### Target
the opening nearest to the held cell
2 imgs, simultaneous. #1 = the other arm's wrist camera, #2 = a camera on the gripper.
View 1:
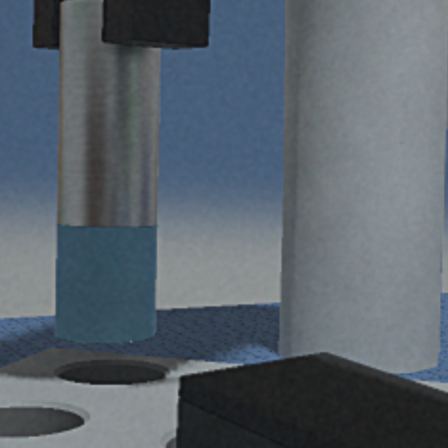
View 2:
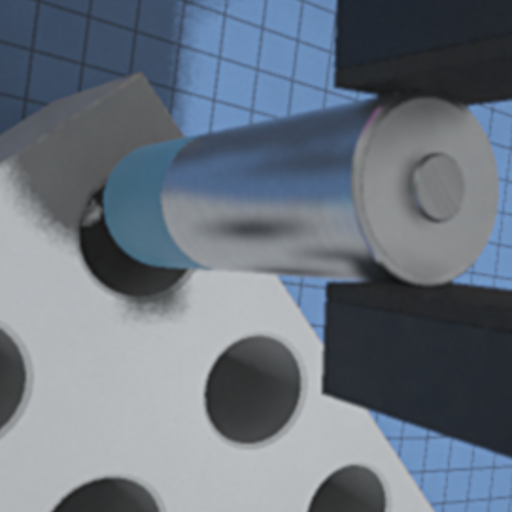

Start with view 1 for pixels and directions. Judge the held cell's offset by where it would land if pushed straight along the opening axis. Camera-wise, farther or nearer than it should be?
Farther

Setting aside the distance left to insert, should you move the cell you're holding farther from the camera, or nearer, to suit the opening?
Nearer

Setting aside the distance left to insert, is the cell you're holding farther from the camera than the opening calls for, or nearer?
Farther

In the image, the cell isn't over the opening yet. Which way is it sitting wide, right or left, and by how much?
Left, 1.6 mm

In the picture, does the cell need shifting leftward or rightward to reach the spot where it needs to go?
It needs shifting rightward.

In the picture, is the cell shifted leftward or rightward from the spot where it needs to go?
It's shifted leftward.
